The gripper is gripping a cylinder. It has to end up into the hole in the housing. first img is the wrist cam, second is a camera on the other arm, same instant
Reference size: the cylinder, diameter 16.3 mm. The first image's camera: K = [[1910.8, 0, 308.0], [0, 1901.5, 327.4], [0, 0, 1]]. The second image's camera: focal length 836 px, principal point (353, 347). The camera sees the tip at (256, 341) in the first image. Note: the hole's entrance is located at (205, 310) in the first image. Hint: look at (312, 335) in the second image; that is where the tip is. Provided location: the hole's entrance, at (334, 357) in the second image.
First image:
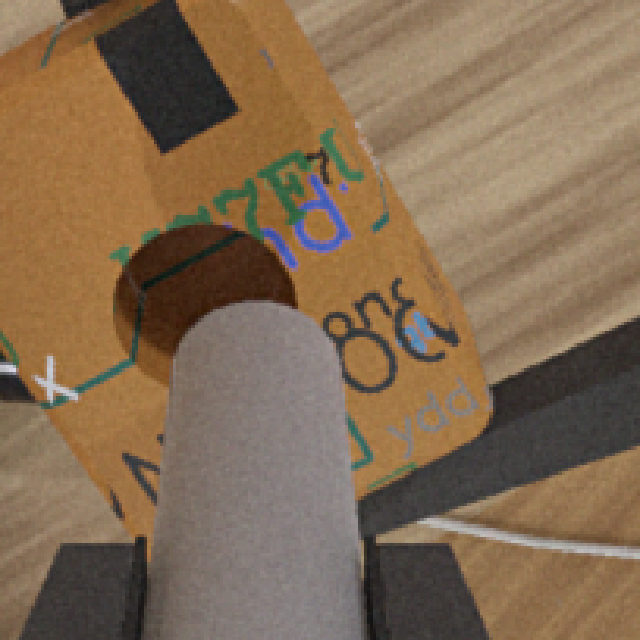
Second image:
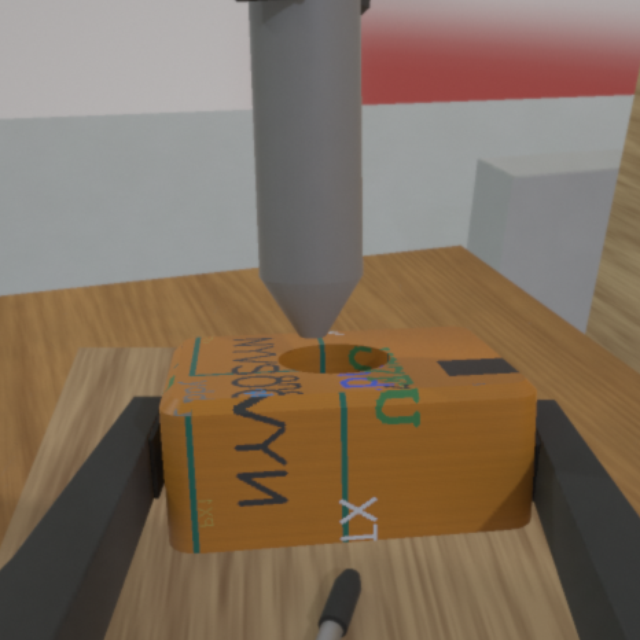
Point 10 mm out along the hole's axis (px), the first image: (202, 348)
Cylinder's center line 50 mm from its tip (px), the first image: (255, 594)
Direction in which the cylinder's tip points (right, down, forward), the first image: [-0.02, -0.37, 0.93]
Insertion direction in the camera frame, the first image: [-0.02, -0.37, 0.93]
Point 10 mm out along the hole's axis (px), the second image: (333, 299)
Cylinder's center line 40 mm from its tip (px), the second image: (306, 73)
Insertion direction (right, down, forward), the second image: [0.01, 0.97, 0.25]
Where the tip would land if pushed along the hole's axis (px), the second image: (313, 365)
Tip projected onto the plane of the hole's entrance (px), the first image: (256, 323)
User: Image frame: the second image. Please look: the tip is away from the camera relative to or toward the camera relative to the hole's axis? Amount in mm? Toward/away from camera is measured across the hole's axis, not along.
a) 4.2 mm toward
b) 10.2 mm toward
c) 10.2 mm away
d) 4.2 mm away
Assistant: a
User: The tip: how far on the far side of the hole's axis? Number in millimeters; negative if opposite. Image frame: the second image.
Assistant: -4.2
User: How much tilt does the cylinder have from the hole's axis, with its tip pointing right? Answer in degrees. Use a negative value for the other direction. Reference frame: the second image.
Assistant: 0
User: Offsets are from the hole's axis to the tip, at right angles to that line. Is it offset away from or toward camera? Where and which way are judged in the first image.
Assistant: Away
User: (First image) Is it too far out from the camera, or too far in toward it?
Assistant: Too far out from the camera, 1.2 mm.
